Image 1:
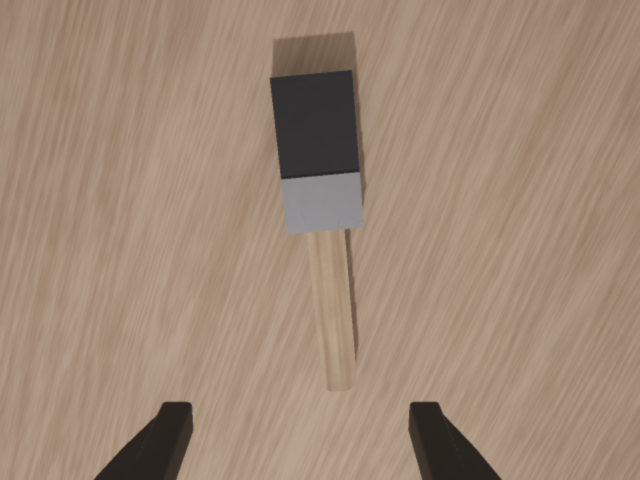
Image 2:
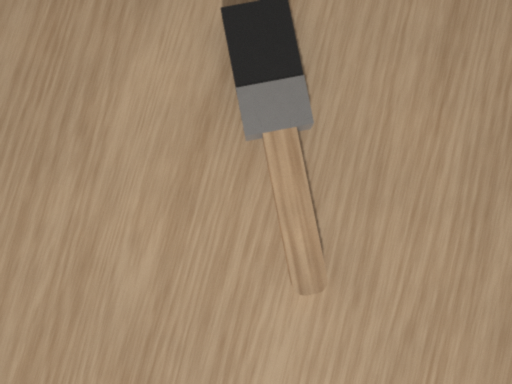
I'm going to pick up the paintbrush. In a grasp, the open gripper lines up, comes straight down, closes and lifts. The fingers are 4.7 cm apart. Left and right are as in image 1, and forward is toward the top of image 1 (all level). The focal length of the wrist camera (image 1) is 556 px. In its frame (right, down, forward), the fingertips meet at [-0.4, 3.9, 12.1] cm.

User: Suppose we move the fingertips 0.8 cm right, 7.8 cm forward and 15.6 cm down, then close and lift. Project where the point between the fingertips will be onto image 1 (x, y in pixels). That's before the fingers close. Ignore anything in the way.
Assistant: [323, 66]

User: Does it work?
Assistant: No.
